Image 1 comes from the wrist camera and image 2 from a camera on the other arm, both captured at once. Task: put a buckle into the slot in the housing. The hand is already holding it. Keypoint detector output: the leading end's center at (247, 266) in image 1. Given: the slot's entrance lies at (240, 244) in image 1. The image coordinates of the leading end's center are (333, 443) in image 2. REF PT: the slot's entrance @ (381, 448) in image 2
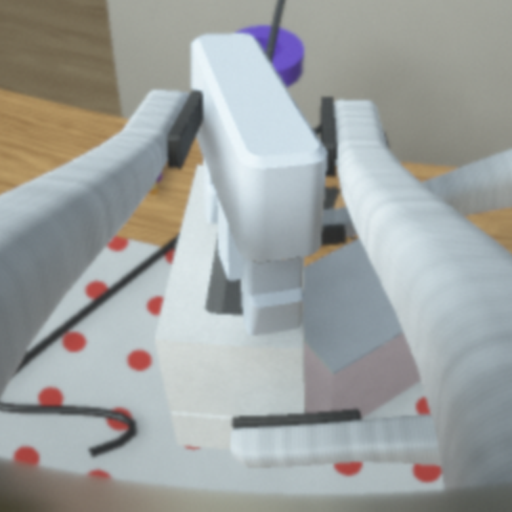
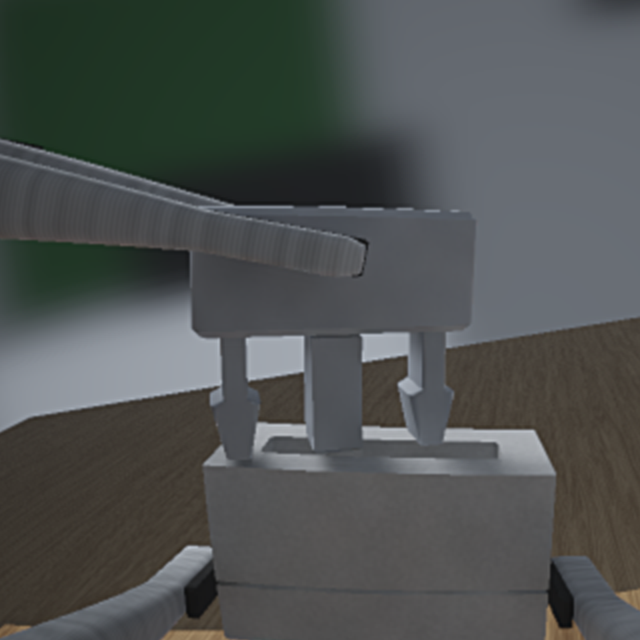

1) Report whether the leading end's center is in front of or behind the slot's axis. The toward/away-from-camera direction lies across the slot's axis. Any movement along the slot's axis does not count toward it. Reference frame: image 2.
In front

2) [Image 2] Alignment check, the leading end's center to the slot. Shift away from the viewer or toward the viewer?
Away

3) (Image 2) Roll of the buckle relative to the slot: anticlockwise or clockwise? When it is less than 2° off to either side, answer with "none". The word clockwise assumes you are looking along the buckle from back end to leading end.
Anticlockwise

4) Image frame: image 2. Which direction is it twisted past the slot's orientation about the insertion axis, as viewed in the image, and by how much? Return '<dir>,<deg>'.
counterclockwise,18.5

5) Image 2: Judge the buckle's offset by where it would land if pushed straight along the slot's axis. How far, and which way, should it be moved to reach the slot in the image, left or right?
6.8 mm right

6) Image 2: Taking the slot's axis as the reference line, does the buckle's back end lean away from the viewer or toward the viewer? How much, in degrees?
Toward, 2.2°

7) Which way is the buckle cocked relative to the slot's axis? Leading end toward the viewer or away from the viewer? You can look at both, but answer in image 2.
Away

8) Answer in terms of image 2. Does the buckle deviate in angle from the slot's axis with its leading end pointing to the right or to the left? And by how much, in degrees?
Left, 0.1°

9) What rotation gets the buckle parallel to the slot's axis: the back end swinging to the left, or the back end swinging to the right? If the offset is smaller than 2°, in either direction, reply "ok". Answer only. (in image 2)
ok

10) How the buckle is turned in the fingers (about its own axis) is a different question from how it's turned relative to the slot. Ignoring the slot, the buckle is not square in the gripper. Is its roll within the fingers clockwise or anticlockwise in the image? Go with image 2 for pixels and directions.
Anticlockwise

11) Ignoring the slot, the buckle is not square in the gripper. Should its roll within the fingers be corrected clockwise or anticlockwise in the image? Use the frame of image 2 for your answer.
Clockwise
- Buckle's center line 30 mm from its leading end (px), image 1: (249, 98)
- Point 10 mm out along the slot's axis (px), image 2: (381, 378)
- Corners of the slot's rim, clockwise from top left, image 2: (271, 435), (498, 441), (503, 459), (258, 452)
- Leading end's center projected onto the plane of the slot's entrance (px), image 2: (333, 450)
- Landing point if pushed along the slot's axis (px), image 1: (247, 270)

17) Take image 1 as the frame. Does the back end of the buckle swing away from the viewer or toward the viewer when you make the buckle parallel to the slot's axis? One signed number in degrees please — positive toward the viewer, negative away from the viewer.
0.1

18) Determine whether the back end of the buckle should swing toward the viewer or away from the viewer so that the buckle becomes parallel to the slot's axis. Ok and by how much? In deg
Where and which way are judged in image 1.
Toward, 0.1°

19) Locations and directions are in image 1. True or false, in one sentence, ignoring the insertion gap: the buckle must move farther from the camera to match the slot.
True, it must move farther from the camera.
